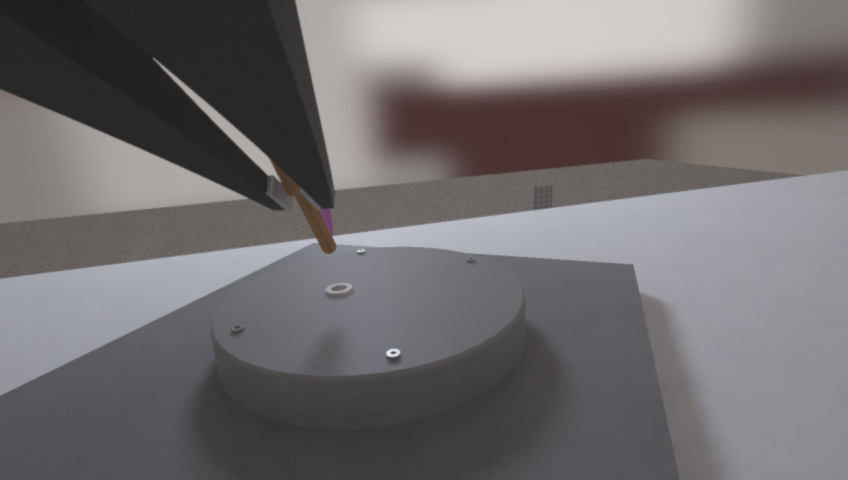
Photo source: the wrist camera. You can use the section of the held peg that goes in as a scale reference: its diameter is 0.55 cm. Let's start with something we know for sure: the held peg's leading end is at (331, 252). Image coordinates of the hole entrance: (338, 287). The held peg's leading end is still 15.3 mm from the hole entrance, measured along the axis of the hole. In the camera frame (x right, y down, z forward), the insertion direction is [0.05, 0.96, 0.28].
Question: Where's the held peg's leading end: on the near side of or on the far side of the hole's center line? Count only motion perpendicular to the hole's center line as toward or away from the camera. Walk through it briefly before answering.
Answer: Lower end at (331, 252), hole at (338, 287)
Gap along the axis ≈ 15.3 mm
Pushed straight in, it lands at (336, 291)
Its miss has a component of 3.2 px to the near side
Scale that way ≈ 0.99 px/mm
Offset = 3.2 / 0.99 = 3.2 mm
Answer: near side
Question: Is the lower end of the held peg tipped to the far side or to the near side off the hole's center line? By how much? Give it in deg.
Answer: far side, 11°
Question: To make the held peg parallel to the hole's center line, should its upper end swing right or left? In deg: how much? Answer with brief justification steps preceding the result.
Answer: Lower end at (331, 252)
20 mm back along its center line: (308, 204)
If it were straight, that would be at (325, 197)
The difference has a component of 17.6 px left
At about 2.99 px/mm, that's 17.6 / 2.99 = 5.9 mm
Its upper end leans asin(5.9 / 20) = 17° that way, so its lower end points right
Answer: right, 17°
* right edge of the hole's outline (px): (346, 286)
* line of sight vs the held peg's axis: 64°
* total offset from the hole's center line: 3.4 mm
